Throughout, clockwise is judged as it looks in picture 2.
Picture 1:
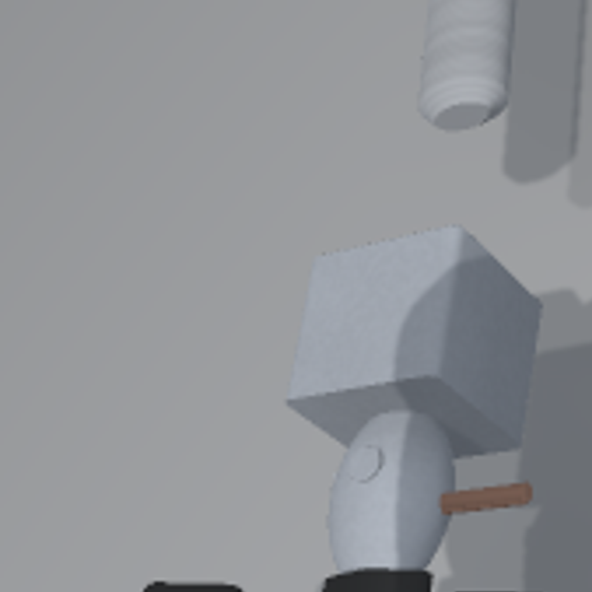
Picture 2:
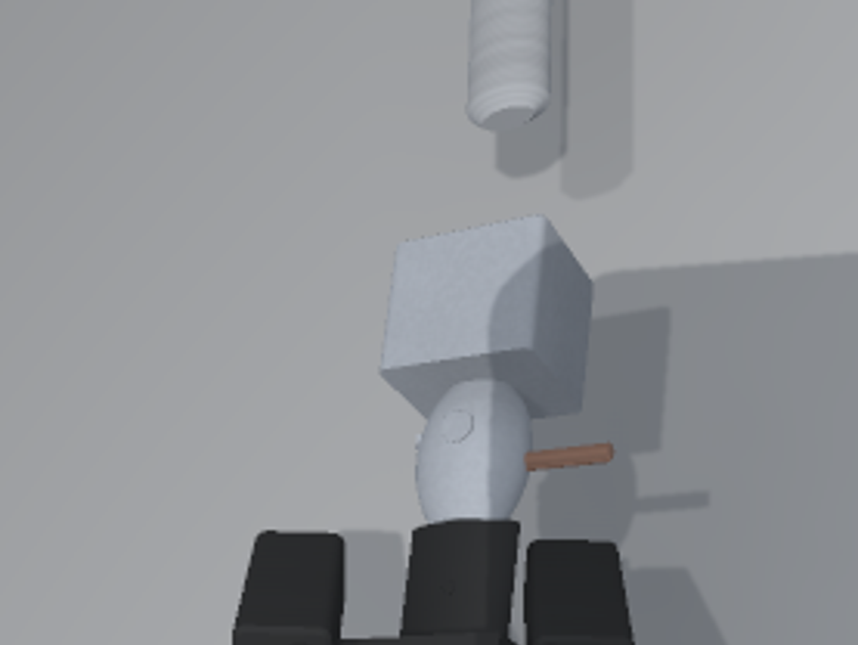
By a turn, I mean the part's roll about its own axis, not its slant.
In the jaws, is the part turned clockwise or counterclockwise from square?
Counterclockwise
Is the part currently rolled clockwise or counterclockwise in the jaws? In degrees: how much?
Counterclockwise, 28°
